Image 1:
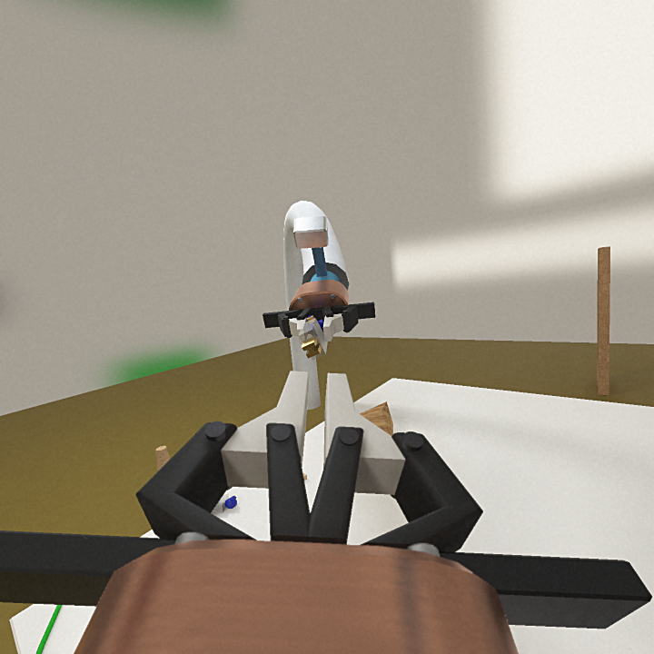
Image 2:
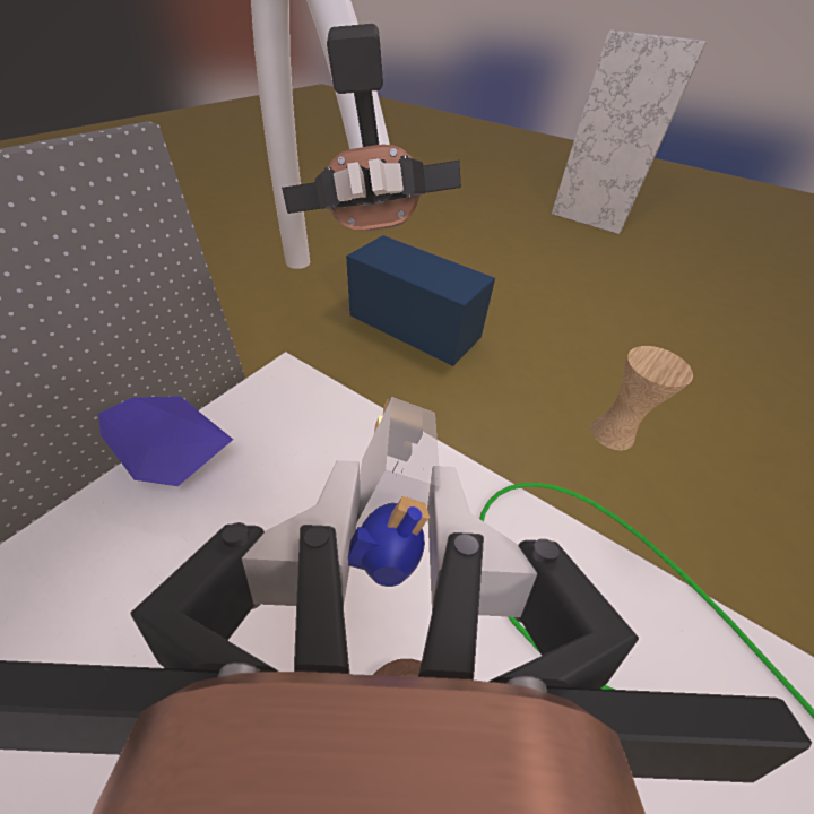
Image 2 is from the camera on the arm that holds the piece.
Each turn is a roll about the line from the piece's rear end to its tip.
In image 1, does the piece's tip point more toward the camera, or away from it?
toward
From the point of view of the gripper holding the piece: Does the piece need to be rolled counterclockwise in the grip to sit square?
yes
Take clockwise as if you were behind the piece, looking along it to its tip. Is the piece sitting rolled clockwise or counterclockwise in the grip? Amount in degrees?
clockwise, 19.8 degrees
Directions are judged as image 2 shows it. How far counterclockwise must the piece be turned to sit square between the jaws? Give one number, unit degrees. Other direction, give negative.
19.8
